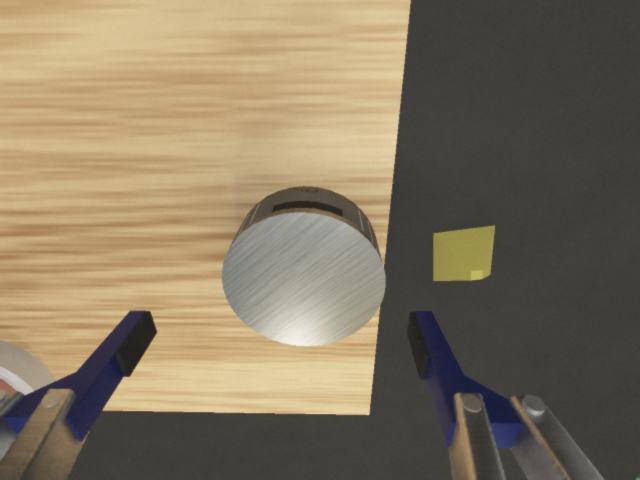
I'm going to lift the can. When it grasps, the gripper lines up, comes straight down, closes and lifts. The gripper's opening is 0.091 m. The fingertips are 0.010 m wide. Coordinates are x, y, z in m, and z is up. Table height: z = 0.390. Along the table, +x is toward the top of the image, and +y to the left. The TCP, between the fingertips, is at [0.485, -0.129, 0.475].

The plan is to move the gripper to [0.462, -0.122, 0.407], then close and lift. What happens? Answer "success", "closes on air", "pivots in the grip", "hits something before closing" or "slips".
hits something before closing

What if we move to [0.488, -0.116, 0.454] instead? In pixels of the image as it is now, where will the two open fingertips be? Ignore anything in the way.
[146, 278] and [367, 278]

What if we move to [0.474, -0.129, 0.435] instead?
[197, 281] and [387, 281]

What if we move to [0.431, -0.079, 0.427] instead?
[129, 332] and [289, 332]

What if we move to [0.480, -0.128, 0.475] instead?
[155, 331] and [404, 332]

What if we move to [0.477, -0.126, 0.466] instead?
[164, 320] and [395, 321]

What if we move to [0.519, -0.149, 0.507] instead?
[145, 305] and [549, 306]

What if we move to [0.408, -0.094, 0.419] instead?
[171, 351] and [317, 352]

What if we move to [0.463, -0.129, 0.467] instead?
[177, 347] and [396, 348]
